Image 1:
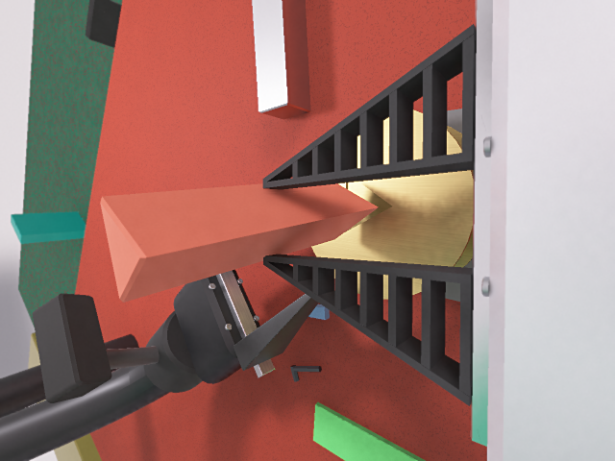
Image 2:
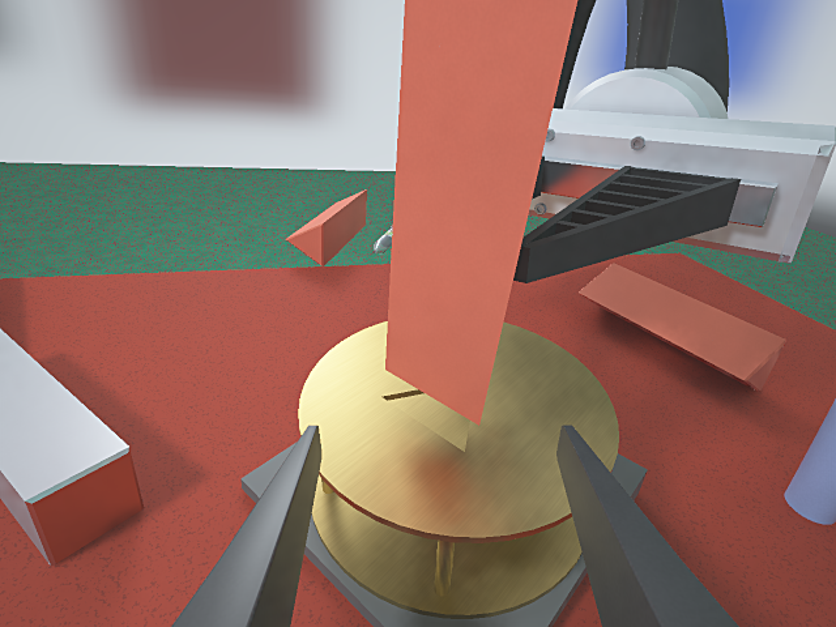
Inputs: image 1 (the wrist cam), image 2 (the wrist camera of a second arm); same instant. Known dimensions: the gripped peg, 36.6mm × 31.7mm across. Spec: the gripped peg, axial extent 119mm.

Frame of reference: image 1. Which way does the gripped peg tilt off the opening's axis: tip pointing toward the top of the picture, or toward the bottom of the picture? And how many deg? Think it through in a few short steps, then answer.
Tip at (347, 208)
50 mm back along its center line: (282, 221)
If it were straight, that would be at (284, 211)
The difference has a component of 9.6 px toward the bottom of the picture
At about 2.17 px/mm, that's 9.6 / 2.17 = 4.4 mm
Its tail end leans asin(4.4 / 50) = 5° that way, so its tip points toward the top of the picture
So: Up, 5 deg
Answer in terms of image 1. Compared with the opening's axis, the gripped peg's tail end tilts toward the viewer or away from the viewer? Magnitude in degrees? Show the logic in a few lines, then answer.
If it were straight, the gripped peg would be seen about 35° from end-on
It's seen about 37° from end-on
Its tail end leans 37 - 35 = 2° away from the viewer, so its tip points toward the viewer
So: Away, 2 deg
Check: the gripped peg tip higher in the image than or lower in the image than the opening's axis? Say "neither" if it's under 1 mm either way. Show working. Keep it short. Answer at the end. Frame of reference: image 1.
Tip at (347, 208), opening at (359, 204)
Gap along the axis ≈ 12.9 mm
Pushed straight in, it lands at (359, 208)
Its miss has a component of 3.7 px toward the bottom of the picture
Scale that way ≈ 1.66 px/mm
Offset = 3.7 / 1.66 = 2.2 mm
So: Lower
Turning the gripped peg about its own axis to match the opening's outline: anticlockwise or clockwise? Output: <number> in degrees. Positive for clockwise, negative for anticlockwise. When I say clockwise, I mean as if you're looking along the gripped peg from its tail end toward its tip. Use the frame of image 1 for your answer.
6
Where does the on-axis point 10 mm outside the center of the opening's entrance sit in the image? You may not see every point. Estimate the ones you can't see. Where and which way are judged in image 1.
(350, 204)
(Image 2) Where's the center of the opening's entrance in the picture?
(440, 406)
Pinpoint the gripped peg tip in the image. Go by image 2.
(447, 380)
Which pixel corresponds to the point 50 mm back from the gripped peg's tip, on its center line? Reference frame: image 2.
(469, 248)
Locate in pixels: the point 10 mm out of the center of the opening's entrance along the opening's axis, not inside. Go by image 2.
(442, 384)
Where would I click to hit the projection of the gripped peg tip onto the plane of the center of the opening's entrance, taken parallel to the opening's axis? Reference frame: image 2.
(445, 409)
